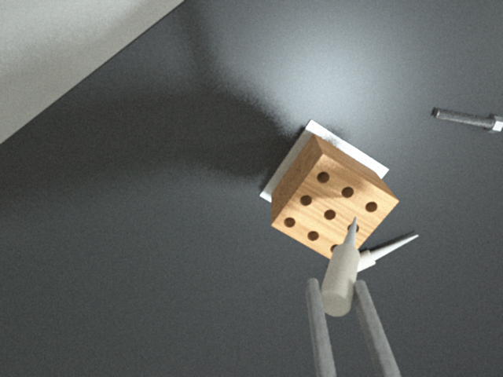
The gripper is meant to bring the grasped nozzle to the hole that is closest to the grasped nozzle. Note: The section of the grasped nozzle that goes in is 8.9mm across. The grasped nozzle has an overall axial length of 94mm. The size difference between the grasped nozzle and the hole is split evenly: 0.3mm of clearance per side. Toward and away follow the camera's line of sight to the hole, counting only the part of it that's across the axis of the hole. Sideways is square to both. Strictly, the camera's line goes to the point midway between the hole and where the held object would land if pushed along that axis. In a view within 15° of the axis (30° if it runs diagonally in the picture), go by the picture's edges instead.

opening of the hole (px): (347, 192)
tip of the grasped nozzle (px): (355, 217)
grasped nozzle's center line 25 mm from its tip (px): (351, 234)
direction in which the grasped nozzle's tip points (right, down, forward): [0.36, -0.36, 0.86]
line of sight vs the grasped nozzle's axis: 26 deg
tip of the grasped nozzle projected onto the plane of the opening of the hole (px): (347, 199)
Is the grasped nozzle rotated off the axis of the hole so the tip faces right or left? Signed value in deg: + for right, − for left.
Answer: +16
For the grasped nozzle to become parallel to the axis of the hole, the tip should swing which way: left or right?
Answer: left
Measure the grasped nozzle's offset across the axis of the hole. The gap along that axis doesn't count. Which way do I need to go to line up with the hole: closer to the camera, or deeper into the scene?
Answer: Closer to the camera.
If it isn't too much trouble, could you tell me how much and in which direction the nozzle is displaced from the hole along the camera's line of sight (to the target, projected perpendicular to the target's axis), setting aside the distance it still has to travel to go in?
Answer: 5.7 mm away from the camera
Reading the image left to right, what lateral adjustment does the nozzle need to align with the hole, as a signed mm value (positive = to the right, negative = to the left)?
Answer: +2.6 mm
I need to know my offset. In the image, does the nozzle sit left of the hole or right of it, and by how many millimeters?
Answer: Left of it, 2.6 mm
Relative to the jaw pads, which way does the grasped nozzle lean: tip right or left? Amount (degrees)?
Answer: 18 deg right
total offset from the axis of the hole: 6.3 mm
